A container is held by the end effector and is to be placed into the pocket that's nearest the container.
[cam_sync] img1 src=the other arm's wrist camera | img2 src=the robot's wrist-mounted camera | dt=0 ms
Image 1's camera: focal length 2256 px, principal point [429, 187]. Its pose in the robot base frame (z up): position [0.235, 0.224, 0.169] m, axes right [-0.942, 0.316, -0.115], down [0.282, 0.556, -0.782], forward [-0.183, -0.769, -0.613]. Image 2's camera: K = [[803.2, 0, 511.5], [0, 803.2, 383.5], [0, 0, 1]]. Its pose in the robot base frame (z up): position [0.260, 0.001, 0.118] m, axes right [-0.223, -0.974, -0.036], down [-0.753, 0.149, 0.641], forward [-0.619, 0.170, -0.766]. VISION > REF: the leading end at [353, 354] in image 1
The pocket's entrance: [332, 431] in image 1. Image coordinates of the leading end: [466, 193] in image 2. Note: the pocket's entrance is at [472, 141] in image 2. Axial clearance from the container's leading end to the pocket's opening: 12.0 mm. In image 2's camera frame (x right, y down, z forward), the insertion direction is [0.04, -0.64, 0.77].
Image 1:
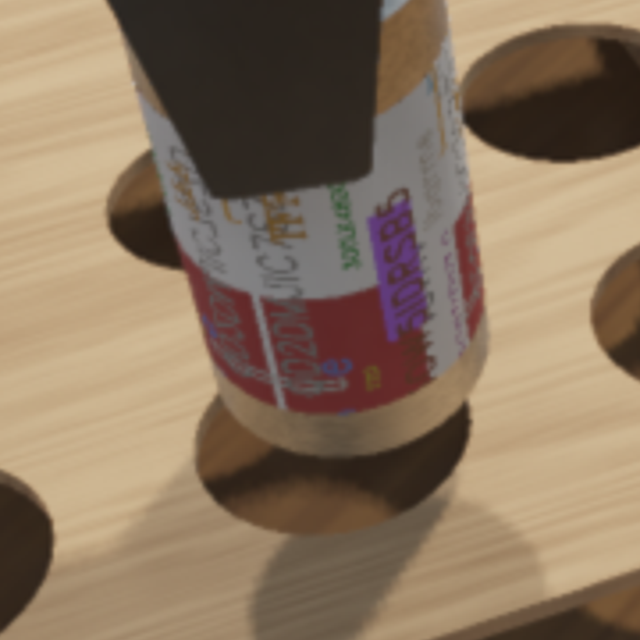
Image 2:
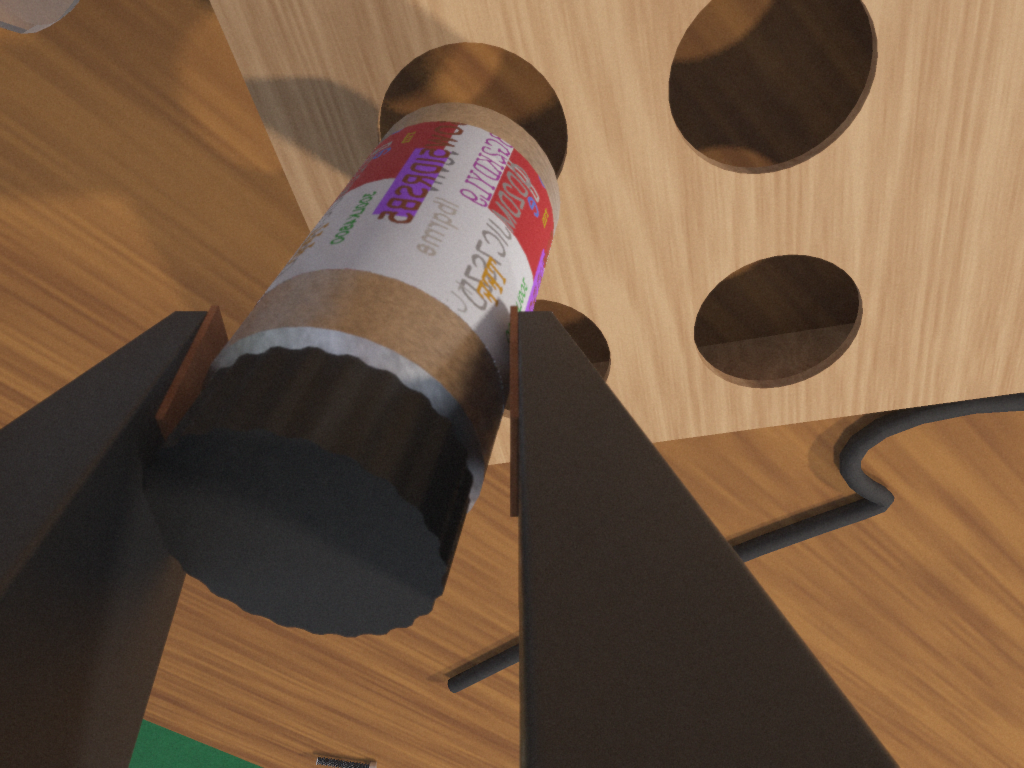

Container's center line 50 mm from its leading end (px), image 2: [377, 373]
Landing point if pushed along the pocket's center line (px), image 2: [471, 163]
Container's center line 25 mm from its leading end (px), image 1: [324, 211]
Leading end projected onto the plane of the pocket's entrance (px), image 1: [366, 427]

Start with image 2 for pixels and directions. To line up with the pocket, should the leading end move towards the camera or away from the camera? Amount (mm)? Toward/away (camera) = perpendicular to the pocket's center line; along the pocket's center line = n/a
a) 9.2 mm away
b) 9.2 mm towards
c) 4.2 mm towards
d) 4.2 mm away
c

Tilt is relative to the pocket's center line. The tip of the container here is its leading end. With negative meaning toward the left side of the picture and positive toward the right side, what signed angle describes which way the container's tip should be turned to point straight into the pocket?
-8.2°

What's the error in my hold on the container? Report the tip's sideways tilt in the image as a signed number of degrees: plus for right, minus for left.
8.2°
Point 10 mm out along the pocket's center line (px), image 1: [320, 371]
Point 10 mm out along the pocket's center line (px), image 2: [468, 165]

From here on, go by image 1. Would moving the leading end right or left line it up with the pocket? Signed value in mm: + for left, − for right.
4.2

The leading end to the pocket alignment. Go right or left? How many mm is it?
Left, 4.2 mm
